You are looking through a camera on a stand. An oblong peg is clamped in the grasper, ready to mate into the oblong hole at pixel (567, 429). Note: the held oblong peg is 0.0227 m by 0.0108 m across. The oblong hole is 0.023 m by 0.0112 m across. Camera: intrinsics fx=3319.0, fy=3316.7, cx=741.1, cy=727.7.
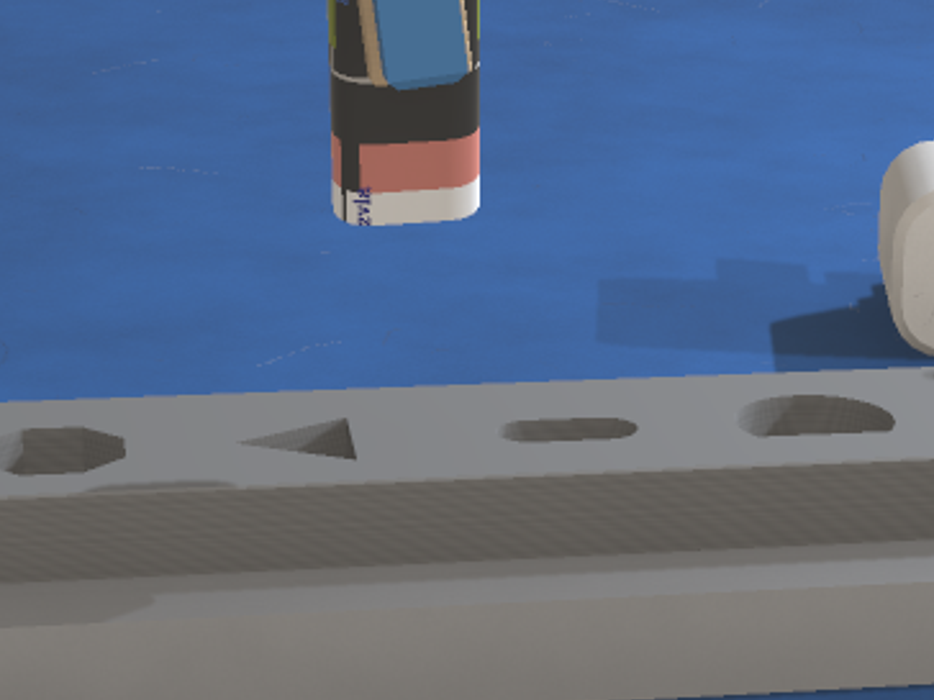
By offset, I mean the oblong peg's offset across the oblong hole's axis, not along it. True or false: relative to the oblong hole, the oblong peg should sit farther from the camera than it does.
True

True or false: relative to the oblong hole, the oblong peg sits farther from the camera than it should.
False

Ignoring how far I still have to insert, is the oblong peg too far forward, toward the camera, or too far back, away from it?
It's too far forward.

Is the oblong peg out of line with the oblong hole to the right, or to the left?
left

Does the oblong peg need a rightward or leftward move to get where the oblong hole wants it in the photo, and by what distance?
Rightward, 24.8 mm

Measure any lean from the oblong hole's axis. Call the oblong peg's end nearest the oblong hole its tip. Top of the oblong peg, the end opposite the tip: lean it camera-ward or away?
Away

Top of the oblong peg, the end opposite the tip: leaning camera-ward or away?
Camera-ward

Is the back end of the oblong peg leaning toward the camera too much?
Yes
